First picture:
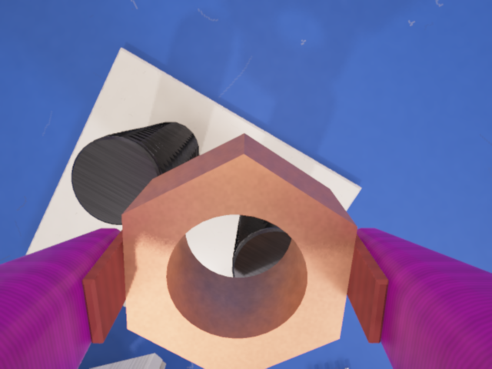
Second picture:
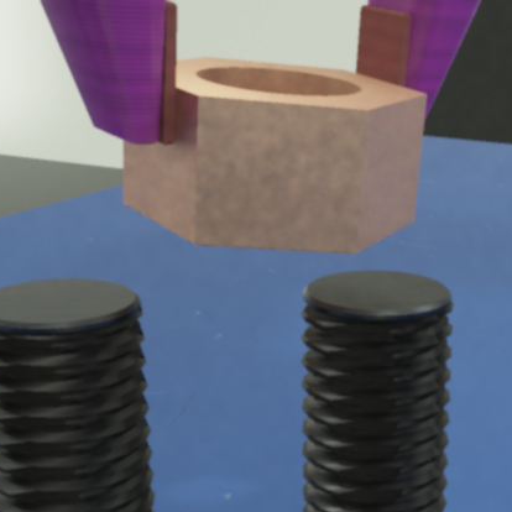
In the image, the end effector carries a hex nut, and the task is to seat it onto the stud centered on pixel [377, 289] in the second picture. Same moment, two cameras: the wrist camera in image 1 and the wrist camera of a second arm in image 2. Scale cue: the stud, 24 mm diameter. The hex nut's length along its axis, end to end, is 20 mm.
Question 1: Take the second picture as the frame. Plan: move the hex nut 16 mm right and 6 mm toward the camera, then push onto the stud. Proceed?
Not yet. Tilt the hex nut's tail end 4 degrees left and 2 degrees away from the camera, pivoting on its leading end. Then make that move, and guide it straight on.
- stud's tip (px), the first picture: [275, 270]
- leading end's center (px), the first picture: [239, 230]
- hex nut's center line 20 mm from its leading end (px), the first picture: [237, 279]
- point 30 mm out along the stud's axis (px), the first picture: [283, 347]
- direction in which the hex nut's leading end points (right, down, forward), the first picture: [0.00, -0.30, 0.95]
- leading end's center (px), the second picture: [272, 214]
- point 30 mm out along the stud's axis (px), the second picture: [380, 91]
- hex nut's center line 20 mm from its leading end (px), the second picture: [279, 83]
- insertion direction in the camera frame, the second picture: [-0.04, 0.94, 0.34]
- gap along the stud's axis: 10 mm
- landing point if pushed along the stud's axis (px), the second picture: [274, 277]
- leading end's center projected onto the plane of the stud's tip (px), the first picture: [241, 216]
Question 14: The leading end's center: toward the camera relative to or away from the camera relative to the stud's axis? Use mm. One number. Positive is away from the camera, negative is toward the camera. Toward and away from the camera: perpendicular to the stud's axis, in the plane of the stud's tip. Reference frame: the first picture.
-15
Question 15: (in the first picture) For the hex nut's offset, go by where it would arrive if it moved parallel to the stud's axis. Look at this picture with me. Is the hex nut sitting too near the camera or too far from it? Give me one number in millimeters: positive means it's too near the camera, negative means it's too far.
+15 mm
